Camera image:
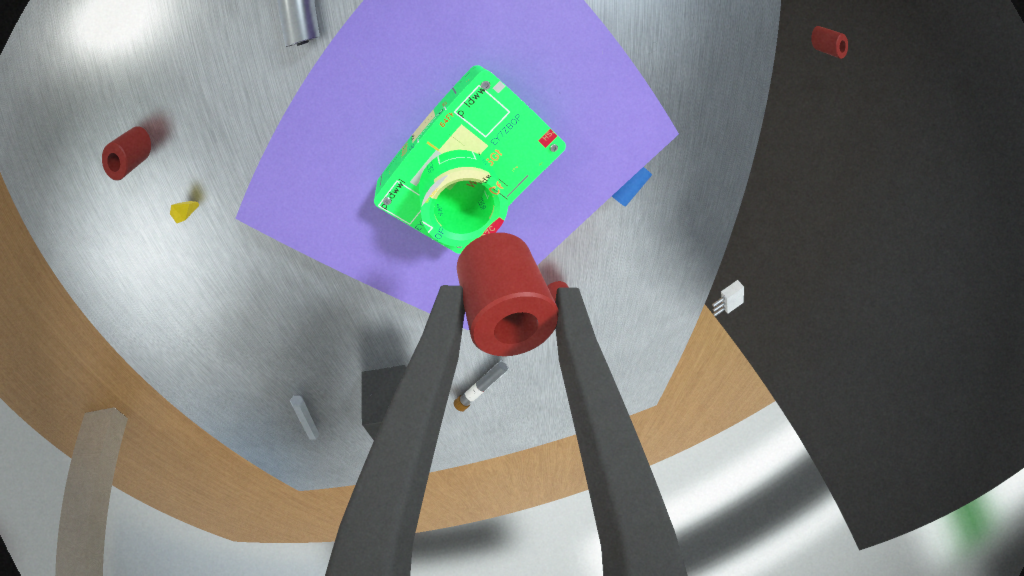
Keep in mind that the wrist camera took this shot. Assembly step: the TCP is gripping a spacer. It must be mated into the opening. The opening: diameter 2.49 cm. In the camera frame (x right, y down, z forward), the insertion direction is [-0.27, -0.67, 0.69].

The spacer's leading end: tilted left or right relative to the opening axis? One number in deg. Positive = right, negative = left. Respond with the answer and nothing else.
0
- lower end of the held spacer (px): (494, 264)
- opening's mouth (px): (465, 210)
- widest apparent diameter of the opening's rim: 62 px
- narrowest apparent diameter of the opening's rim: 52 px
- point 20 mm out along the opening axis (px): (473, 237)
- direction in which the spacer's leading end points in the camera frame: [-0.26, -0.66, 0.70]
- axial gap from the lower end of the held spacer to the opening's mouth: 38 mm
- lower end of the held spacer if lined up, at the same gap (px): (483, 268)
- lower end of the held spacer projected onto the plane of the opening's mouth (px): (474, 207)
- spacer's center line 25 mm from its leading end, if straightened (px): (514, 321)
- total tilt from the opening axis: 1 deg
